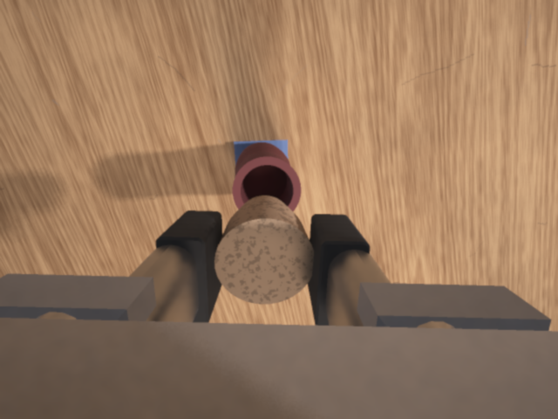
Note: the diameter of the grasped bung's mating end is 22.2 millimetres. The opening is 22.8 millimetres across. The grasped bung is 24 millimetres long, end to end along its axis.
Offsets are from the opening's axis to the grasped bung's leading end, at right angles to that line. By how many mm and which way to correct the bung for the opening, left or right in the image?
2.4 mm right
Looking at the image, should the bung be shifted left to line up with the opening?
No
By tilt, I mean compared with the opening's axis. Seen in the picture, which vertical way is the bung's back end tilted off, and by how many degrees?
Down, 6°
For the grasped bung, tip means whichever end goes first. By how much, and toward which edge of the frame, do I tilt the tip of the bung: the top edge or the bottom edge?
6° toward the bottom edge
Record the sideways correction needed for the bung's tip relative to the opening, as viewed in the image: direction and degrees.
Left, 2°
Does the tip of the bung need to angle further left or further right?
Further left
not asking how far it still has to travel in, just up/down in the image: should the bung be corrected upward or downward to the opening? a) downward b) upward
b
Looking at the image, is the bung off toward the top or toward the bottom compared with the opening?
It's off toward the bottom of the image.
